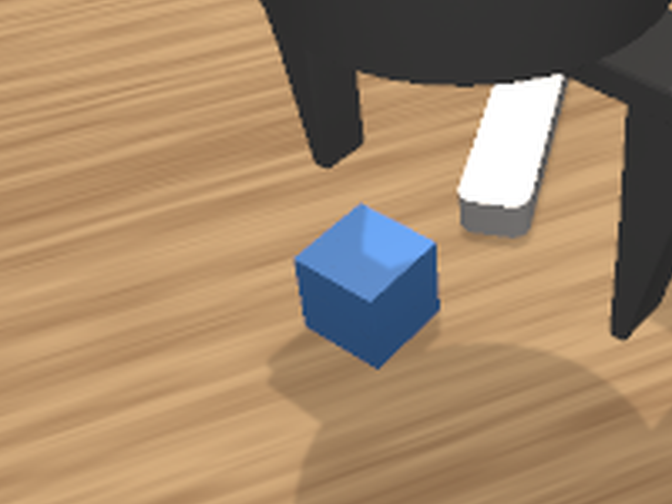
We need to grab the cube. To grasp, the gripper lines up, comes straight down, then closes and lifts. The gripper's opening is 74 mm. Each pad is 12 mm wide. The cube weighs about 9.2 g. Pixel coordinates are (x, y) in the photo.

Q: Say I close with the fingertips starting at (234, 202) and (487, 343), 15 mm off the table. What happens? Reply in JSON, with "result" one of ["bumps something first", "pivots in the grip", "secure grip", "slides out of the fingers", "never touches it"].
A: {"result": "secure grip"}
